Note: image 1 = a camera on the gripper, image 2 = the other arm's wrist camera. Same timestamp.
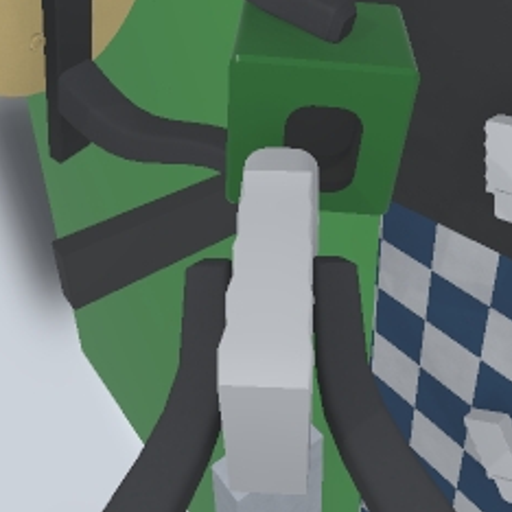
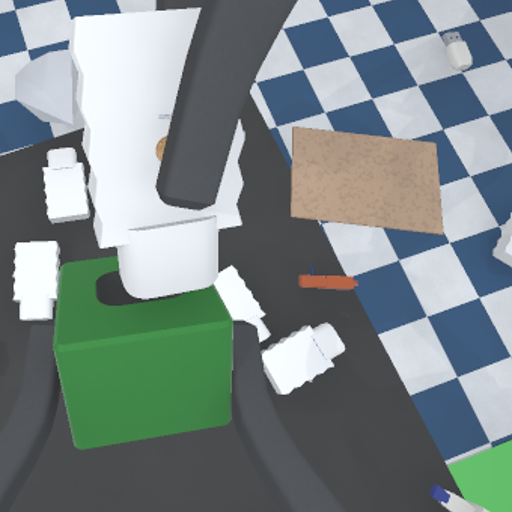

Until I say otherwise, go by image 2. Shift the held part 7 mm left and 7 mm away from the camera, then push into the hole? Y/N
No. Roll the held part 5° clockwise, as seen from its rear end. Then make that move, and guide it straight in.
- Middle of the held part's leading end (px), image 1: (281, 187)
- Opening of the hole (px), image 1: (320, 151)
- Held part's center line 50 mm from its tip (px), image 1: (267, 420)
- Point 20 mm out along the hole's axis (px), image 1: (322, 217)
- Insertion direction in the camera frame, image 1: [0.06, -0.57, 0.82]
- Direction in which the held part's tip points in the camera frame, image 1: [0.06, -0.57, 0.82]
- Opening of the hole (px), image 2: (140, 283)
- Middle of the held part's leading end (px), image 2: (168, 276)
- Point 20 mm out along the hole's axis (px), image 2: (134, 209)
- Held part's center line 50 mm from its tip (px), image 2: (154, 34)
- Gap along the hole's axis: 6 mm
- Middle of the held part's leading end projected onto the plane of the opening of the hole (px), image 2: (169, 297)
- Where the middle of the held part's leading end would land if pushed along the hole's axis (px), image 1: (282, 169)

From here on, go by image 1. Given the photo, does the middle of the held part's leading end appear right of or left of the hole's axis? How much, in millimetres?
Left, 8 mm

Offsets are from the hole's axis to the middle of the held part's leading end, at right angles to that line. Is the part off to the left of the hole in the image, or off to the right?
It's off to the left.
